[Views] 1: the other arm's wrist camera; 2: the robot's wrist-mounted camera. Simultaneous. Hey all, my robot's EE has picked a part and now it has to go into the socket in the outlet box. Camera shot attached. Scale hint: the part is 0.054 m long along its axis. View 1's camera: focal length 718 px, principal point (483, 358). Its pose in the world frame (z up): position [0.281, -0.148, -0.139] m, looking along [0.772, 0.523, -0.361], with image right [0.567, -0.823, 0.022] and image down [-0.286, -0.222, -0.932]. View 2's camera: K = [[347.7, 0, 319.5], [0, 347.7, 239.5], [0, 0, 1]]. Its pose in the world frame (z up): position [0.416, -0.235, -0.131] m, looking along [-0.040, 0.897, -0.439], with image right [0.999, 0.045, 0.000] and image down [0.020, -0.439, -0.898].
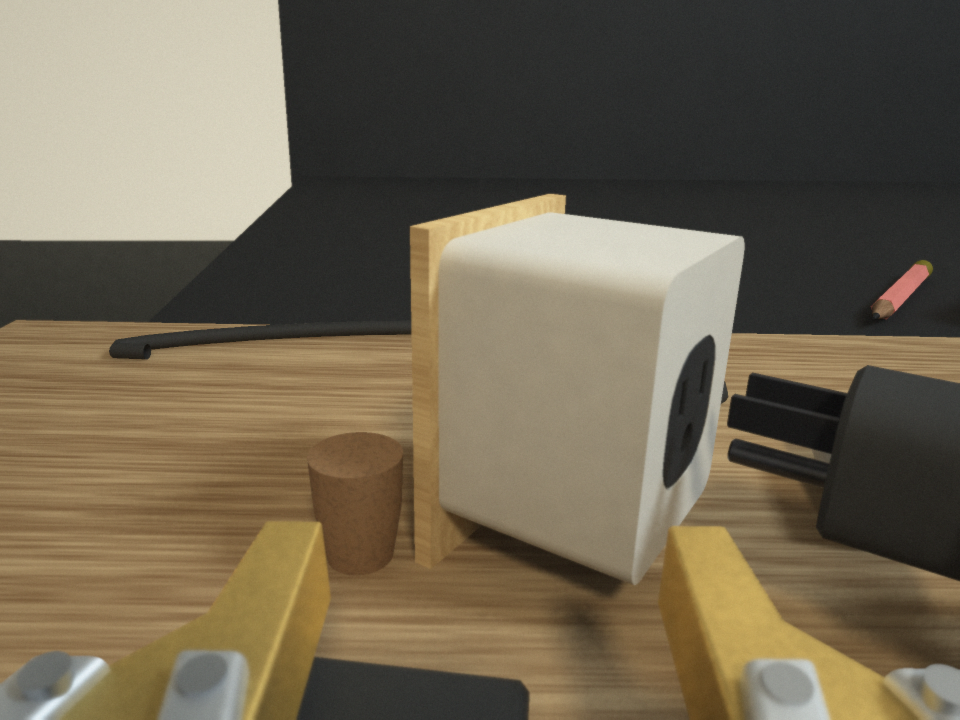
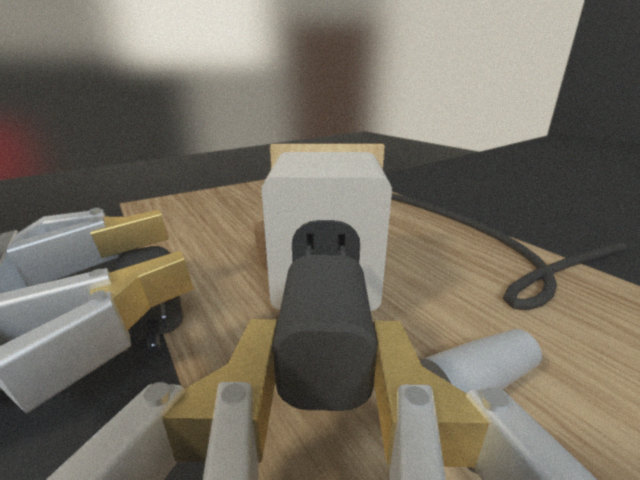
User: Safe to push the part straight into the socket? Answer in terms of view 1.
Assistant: Yes. It's lined up and straight, so guide it straight in.

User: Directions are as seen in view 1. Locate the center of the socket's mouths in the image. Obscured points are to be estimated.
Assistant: (690, 412)

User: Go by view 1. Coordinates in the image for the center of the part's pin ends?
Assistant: (734, 422)

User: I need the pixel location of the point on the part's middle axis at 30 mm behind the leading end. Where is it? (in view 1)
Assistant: (910, 467)

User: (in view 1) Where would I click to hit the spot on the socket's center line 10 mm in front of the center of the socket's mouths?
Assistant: (741, 425)

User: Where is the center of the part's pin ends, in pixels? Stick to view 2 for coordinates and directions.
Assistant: (325, 264)

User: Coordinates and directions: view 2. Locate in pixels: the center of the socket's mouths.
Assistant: (325, 254)

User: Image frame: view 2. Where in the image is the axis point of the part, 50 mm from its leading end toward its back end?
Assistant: (324, 360)

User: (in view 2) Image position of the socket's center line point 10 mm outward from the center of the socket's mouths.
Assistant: (325, 266)

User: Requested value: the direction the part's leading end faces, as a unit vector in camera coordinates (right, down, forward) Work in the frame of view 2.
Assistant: [0.02, -0.44, 0.90]

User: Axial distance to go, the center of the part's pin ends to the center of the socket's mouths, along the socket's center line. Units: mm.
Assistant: 9 mm

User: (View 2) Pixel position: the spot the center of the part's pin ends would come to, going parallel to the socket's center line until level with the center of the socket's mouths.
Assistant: (325, 253)

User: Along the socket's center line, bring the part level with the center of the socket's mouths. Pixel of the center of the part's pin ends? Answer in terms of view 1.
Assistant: (690, 411)
